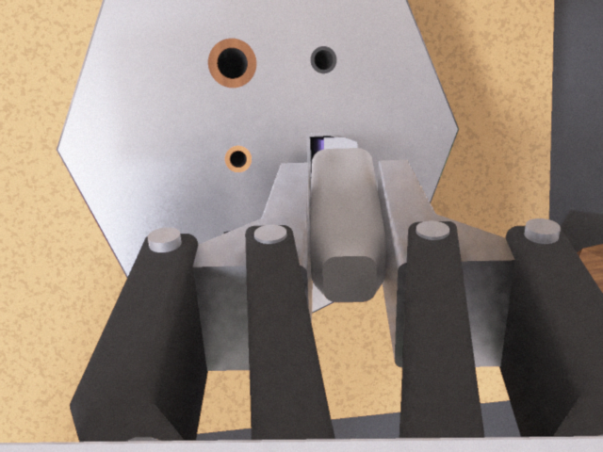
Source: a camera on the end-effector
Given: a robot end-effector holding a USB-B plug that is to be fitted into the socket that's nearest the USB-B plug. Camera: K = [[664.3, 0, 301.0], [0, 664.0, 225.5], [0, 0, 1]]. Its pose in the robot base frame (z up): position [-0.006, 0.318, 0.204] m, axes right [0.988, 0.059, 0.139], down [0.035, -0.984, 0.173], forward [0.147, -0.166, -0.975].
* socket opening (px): [327, 154]
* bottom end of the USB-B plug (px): [340, 153]
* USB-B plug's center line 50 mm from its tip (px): [349, 276]
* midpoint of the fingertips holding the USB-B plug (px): [344, 207]
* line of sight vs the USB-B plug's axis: 22.9°
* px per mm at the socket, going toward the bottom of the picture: 4.4
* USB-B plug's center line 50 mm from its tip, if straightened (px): [405, 175]
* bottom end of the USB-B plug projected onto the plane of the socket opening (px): [339, 153]
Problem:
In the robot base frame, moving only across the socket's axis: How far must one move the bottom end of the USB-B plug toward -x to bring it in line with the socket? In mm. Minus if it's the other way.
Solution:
2.8
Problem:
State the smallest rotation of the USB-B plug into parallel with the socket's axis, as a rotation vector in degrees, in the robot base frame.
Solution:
[-20, 8, 0]
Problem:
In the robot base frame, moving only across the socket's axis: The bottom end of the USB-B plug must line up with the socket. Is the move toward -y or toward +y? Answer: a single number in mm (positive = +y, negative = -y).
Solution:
-0.4
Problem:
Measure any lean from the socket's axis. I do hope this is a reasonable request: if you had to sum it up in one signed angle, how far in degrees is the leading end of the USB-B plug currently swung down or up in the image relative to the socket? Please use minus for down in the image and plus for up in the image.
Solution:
+18.9°
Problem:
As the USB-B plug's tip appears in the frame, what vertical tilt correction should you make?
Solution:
Tip tilted down
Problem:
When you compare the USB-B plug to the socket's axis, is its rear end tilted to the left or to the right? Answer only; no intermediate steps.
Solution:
left
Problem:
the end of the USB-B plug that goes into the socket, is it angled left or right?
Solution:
right
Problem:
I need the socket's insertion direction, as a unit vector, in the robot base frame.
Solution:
[0.00, 0.00, -1.00]
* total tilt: 21.1°
